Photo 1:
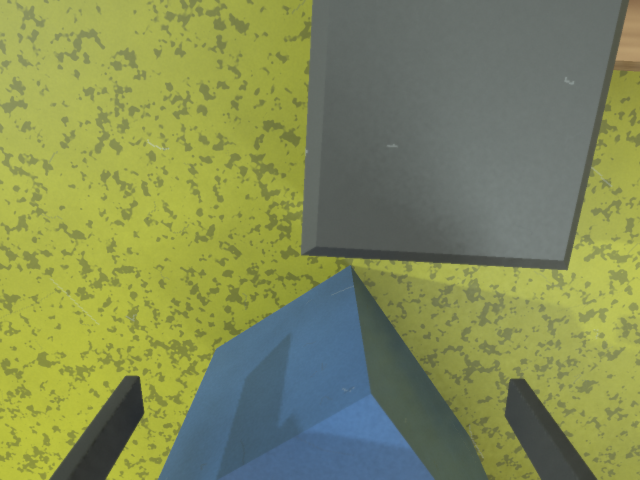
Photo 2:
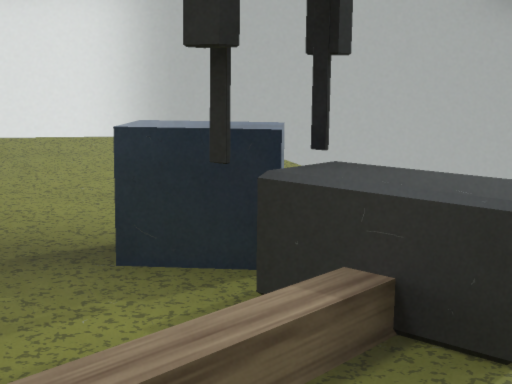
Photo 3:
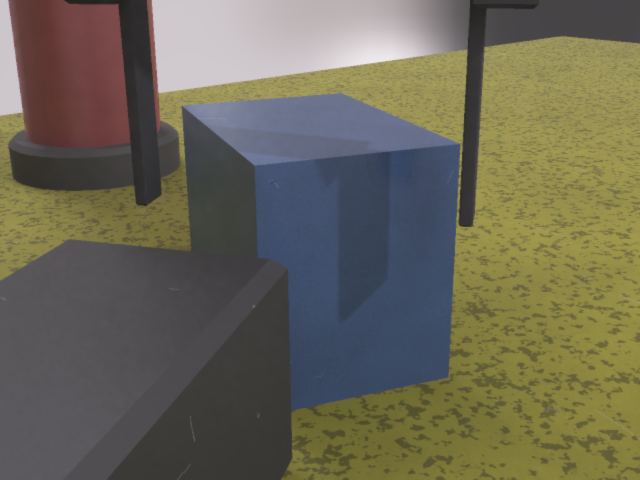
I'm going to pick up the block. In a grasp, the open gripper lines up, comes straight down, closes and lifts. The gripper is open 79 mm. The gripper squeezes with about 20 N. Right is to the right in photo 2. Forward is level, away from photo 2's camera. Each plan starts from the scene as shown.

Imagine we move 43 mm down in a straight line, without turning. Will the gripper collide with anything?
No

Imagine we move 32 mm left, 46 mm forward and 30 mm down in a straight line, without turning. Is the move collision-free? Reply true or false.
false

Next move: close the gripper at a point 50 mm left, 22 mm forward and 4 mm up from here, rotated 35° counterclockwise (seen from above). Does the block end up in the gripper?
Yes
